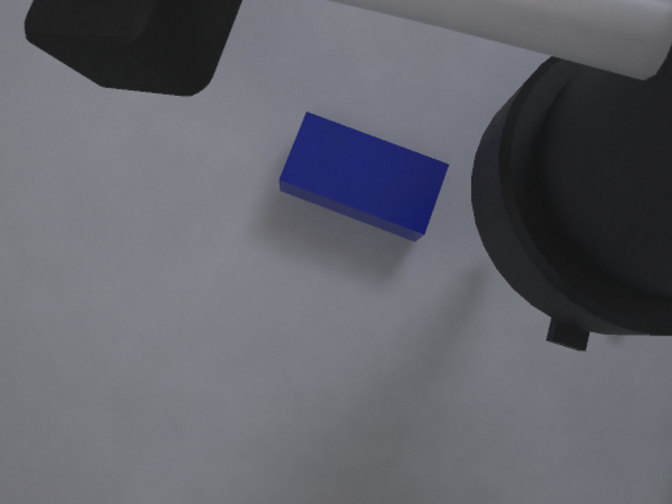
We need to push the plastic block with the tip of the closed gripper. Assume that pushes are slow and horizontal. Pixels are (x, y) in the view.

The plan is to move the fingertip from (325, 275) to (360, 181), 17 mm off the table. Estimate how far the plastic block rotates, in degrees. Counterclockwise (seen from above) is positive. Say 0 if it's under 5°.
0
